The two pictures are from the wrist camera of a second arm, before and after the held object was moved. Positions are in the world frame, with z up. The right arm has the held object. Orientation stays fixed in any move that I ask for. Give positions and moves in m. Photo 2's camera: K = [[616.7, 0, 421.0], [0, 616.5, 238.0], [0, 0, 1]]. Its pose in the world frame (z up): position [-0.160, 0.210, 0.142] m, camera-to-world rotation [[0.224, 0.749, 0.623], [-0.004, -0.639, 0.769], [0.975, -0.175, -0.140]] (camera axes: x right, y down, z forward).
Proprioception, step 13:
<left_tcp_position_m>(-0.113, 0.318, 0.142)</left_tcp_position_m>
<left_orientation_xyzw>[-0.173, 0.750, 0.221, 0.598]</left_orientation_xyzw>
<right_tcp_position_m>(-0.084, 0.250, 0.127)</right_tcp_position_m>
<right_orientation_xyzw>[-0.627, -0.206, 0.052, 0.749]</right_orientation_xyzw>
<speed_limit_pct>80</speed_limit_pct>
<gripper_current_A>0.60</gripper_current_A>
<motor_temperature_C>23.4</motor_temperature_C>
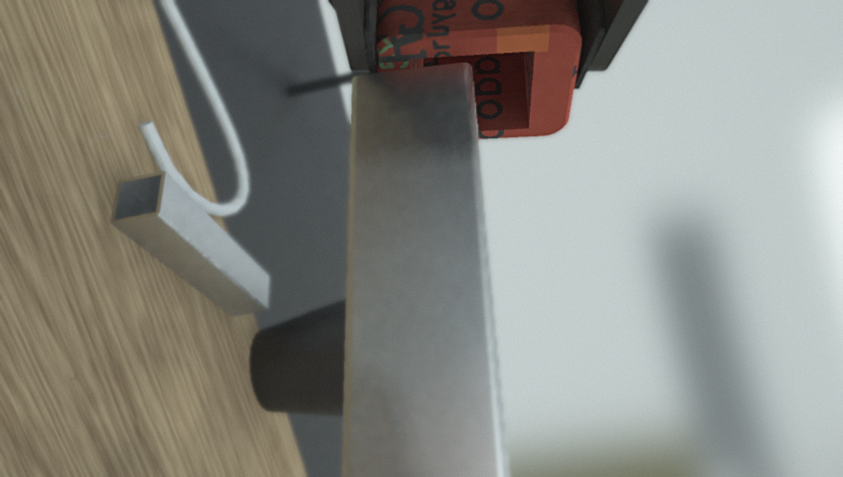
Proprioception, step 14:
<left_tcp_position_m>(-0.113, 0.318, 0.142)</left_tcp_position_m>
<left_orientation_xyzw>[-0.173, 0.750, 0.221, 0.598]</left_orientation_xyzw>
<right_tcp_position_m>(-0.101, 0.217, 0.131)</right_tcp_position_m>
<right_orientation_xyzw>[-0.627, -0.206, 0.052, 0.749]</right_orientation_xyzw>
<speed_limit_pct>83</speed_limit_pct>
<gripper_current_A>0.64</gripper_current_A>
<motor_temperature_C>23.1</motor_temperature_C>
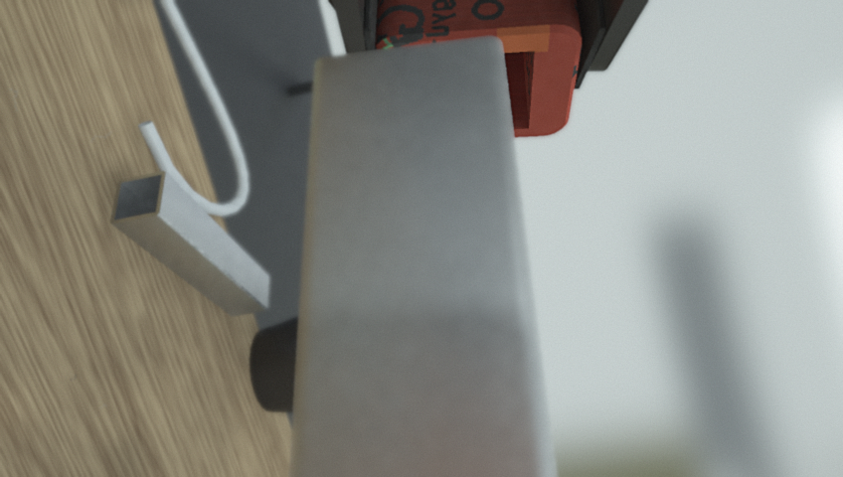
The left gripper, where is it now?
(-0.113, 0.318, 0.142)
